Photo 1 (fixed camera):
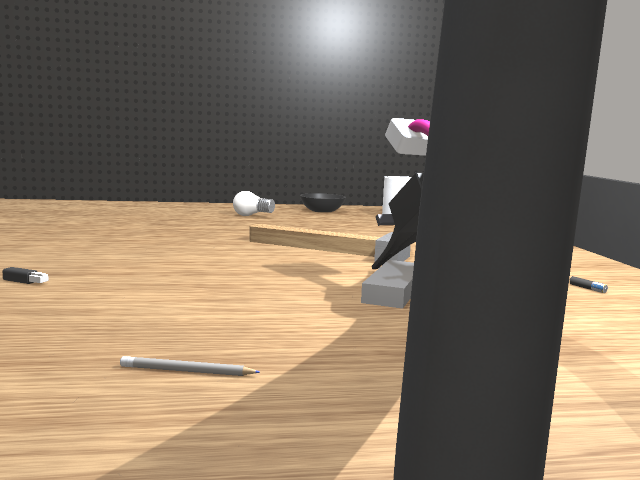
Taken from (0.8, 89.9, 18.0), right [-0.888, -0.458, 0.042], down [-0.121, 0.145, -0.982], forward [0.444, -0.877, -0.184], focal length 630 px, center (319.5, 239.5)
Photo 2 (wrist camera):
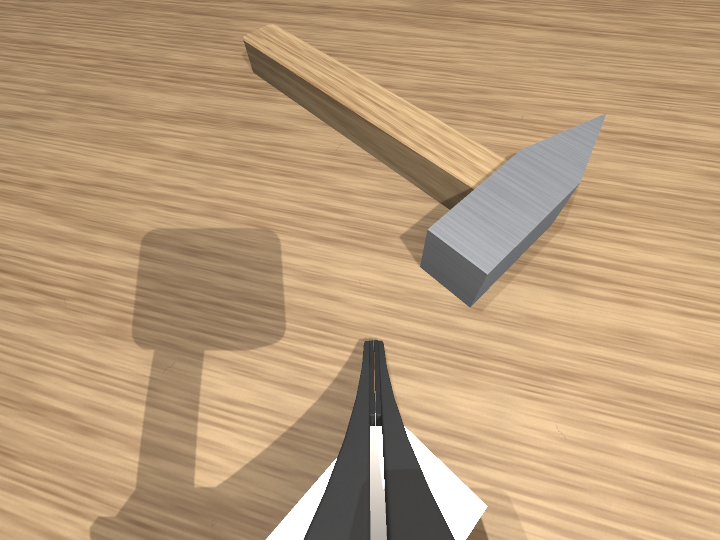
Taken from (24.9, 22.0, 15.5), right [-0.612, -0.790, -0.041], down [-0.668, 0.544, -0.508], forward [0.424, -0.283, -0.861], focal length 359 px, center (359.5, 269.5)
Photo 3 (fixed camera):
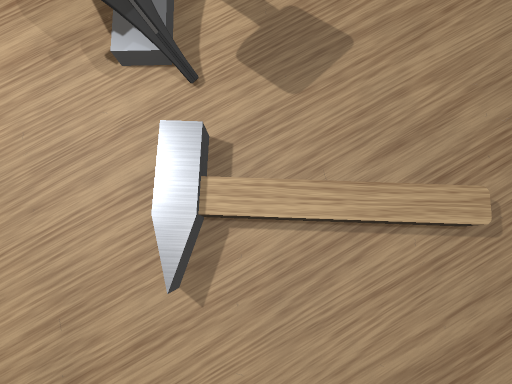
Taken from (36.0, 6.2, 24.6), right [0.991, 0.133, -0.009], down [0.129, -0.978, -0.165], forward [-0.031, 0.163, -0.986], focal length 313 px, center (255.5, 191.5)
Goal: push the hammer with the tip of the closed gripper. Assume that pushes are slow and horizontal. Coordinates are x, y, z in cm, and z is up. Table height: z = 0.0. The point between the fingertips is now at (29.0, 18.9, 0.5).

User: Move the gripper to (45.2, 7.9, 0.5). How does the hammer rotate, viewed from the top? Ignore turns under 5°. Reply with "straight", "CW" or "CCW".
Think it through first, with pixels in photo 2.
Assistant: The push goes from (373, 344) to (350, 78).
In photo 2, it goes mostly up.
The center of mass is at (493, 197). Projected to the push's height, it's at (488, 209).
The push's line passes left of the center of mass.
Pushing up, left of the center of mass, turns it clockwise.
Answer: CW
